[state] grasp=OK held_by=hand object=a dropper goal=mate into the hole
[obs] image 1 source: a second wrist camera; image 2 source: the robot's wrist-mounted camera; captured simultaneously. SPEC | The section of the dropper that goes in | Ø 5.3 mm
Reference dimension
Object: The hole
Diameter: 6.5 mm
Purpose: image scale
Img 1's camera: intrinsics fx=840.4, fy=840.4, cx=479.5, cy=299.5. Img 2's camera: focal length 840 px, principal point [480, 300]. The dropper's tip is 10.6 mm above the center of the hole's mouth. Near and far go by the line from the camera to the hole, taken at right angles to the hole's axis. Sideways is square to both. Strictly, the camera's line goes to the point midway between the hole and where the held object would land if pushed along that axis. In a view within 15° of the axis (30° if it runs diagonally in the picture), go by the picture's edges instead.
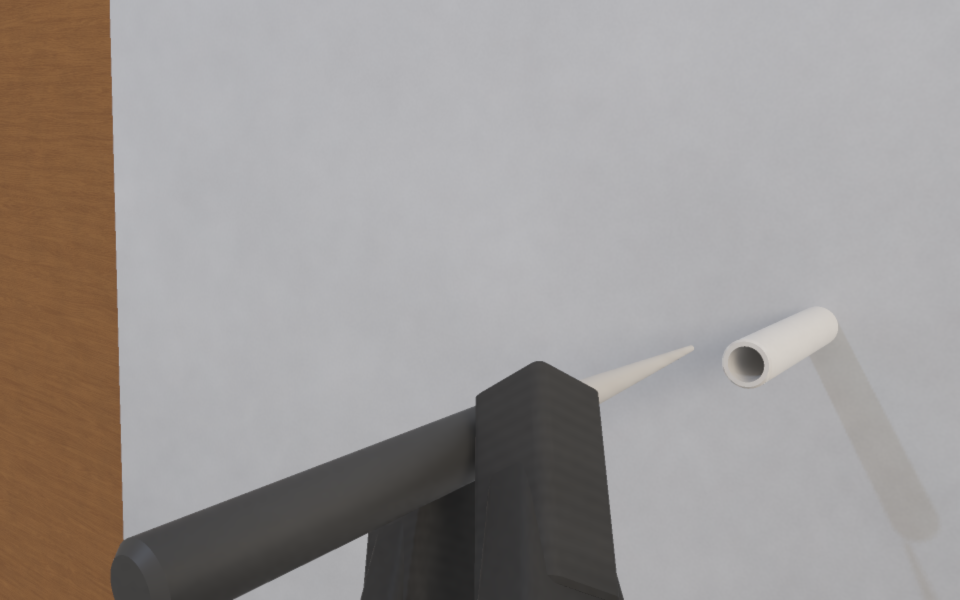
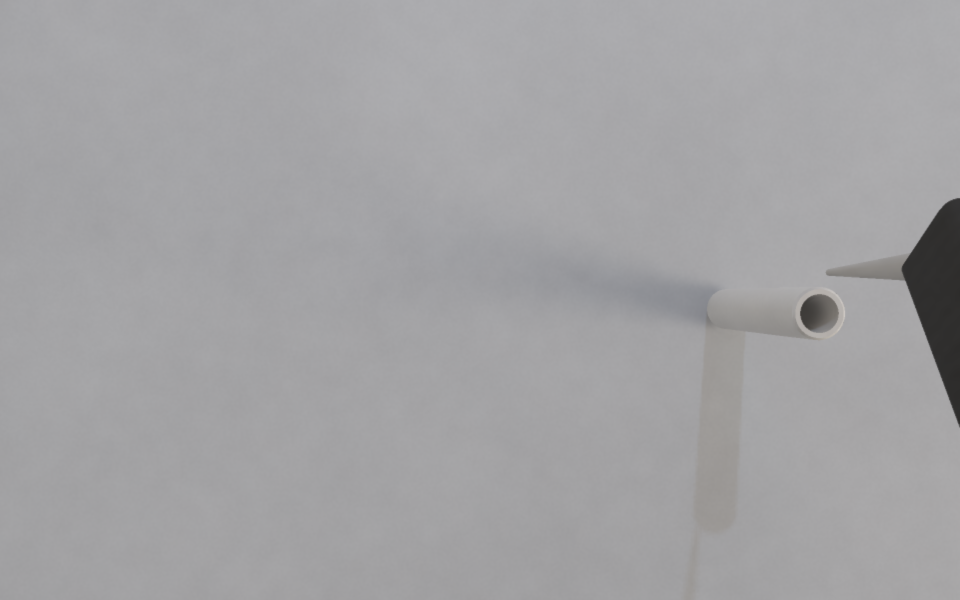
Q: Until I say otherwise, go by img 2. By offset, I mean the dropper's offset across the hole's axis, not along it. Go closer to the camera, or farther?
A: Farther.
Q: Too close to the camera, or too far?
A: Too close.
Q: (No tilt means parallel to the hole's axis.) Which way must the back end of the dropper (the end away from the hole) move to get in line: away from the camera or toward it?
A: Away from the camera
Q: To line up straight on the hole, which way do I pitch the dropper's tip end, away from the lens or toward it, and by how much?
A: Toward the lens, 3°
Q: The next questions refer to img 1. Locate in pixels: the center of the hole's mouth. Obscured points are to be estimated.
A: [745, 364]
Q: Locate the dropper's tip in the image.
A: [691, 348]
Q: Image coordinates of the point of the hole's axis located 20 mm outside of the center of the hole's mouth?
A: [704, 386]
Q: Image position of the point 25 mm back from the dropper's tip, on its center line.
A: [620, 378]
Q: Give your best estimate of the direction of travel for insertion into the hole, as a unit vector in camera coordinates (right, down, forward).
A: [0.58, -0.11, 0.81]
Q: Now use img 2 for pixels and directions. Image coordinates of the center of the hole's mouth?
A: [819, 313]
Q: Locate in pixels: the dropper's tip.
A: [829, 272]
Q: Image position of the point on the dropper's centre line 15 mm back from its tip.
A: [872, 269]
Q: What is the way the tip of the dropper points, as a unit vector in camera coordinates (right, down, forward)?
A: [0.03, -0.01, 1.00]
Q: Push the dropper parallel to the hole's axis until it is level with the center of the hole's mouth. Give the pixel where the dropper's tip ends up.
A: [801, 274]
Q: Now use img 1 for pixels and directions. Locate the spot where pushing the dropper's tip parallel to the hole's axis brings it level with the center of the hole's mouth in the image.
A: [713, 338]
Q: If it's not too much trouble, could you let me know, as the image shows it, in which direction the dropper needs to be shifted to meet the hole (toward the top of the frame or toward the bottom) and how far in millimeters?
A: Toward the bottom of the frame, 6.5 mm
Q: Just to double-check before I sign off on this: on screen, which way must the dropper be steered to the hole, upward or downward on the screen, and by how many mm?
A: Downward, 6.5 mm
